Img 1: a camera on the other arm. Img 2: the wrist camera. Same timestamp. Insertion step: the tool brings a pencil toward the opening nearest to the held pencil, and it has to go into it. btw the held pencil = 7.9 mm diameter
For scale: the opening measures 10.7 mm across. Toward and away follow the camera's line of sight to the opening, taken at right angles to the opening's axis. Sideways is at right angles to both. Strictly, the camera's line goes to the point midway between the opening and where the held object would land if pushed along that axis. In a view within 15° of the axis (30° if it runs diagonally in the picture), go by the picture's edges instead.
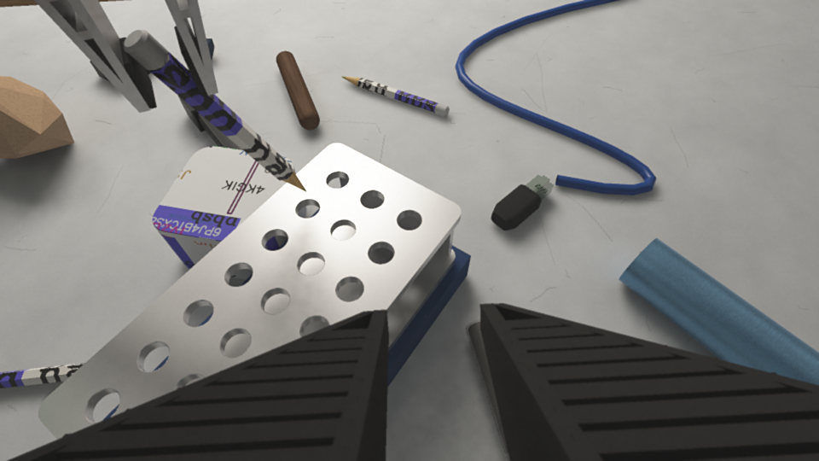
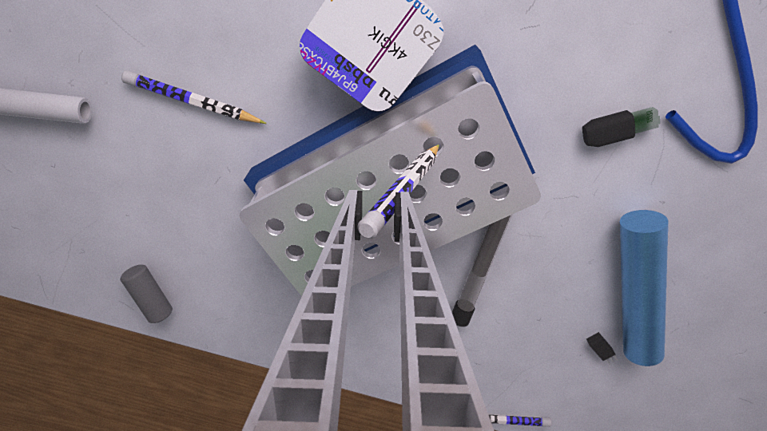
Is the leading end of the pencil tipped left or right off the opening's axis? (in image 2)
Right
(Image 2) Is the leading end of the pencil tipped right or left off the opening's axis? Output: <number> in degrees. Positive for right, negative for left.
+21
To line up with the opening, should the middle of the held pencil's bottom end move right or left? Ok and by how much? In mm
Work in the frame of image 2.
2.6 mm left
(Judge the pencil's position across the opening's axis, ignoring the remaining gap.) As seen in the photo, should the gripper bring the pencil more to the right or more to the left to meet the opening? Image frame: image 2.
It should bring it more to the left.
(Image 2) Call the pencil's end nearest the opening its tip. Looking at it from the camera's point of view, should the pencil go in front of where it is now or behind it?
behind
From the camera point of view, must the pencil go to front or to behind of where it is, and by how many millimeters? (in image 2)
To behind, 2.8 mm
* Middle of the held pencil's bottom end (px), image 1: (306, 191)
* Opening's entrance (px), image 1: (307, 208)
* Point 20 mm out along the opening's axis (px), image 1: (298, 178)
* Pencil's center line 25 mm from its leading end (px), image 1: (272, 161)
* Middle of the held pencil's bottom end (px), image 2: (438, 145)
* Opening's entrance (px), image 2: (433, 146)
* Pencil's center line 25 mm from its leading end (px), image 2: (422, 163)
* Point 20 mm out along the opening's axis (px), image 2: (436, 161)
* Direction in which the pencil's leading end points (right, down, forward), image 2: [0.38, -0.45, 0.80]
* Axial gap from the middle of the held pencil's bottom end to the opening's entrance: 6.9 mm
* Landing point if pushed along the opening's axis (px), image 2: (437, 140)
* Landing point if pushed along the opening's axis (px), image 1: (309, 201)
